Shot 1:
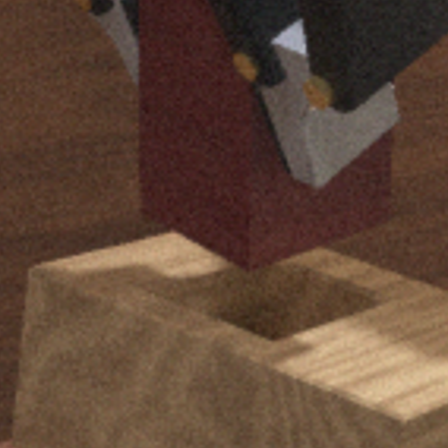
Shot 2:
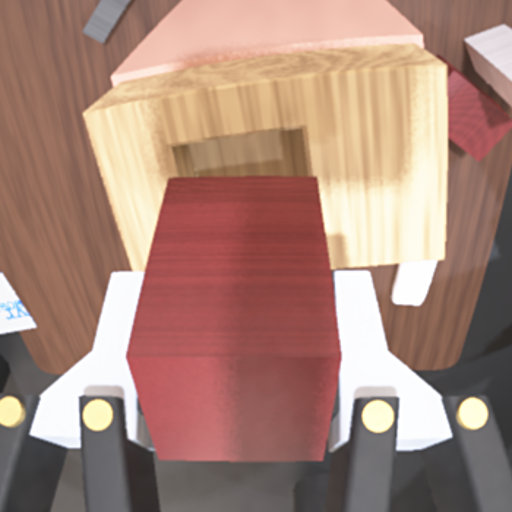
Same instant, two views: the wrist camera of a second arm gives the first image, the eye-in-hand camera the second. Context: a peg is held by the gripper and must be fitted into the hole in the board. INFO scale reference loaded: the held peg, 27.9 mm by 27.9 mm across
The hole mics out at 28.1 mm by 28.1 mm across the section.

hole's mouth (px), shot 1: [267, 292]
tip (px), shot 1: [264, 217]
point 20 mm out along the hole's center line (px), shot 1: [280, 170]
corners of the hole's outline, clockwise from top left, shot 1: [140, 286], [261, 253], [390, 299], [273, 338]
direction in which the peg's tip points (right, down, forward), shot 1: [-0.04, 0.98, 0.21]
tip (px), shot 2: [244, 234]
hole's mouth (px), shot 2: [246, 197]
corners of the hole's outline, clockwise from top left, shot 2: [170, 148], [302, 129], [316, 244], [198, 257]
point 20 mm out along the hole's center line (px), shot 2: [239, 241]
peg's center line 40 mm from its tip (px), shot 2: [237, 398]
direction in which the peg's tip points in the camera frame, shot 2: [0.00, -0.75, 0.66]
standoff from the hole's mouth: 13 mm
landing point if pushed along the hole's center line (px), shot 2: [248, 206]
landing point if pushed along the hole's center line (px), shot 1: [256, 295]
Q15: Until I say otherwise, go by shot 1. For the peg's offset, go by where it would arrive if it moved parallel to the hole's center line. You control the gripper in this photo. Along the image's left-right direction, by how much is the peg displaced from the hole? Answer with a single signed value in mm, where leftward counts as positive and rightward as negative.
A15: +2 mm
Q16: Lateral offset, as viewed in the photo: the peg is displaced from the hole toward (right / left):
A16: Left
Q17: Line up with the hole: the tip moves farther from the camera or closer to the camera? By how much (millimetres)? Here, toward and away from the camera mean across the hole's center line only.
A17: farther, 2 mm
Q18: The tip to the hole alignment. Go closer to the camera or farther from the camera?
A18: farther
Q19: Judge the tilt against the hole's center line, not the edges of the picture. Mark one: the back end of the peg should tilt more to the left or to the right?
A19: right
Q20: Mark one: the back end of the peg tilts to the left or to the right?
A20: left
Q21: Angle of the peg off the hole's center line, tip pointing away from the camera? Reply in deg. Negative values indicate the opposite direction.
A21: 7
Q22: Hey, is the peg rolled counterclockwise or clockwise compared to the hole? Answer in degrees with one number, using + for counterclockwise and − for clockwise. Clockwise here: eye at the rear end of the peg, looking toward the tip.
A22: -9
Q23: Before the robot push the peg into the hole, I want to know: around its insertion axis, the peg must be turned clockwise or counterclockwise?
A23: Counterclockwise
